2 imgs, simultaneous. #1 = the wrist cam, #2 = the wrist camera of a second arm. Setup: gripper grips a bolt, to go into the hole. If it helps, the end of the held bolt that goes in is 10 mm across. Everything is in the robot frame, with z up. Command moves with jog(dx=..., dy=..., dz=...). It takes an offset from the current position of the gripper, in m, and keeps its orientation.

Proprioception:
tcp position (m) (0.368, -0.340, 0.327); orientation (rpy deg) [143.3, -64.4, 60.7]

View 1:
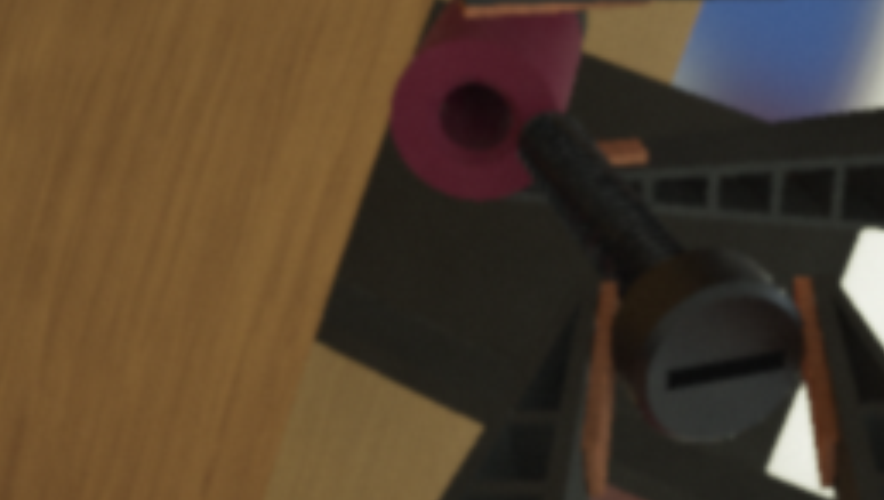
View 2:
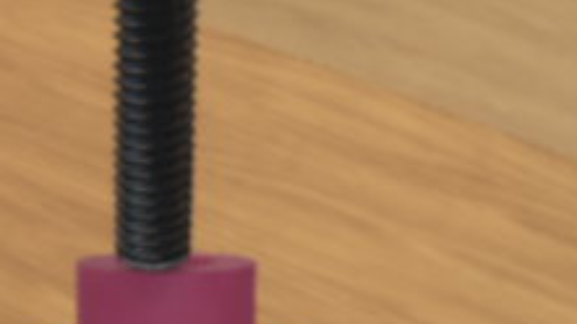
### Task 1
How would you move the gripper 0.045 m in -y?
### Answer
jog(dx=0.000, dy=-0.045, dz=0.000)
